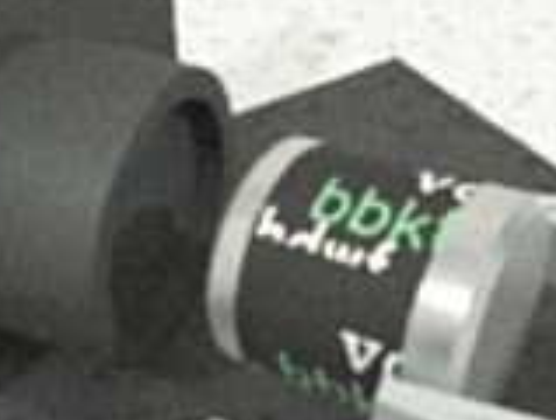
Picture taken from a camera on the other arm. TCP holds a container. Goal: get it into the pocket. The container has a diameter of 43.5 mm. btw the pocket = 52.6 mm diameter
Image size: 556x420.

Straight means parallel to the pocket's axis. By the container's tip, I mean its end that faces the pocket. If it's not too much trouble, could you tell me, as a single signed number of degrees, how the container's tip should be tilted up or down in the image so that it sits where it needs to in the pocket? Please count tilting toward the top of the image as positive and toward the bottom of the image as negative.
-2.2°

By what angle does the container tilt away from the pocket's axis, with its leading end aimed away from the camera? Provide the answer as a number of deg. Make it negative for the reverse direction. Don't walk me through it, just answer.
9.3

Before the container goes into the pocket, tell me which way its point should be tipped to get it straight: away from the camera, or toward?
Toward

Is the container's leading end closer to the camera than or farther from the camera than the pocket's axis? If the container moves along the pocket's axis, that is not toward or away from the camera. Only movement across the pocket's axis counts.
Closer

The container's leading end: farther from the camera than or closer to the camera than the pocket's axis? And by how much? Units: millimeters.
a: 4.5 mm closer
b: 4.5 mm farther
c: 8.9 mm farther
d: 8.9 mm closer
d
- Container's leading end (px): (265, 247)
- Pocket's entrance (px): (172, 221)
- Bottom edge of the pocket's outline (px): (139, 341)
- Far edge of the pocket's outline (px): (213, 232)
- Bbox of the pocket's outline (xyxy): [109, 97, 224, 340]
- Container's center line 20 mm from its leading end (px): (360, 278)
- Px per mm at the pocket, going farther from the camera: 1.8
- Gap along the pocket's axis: 23.6 mm
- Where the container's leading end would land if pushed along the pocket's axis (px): (156, 217)
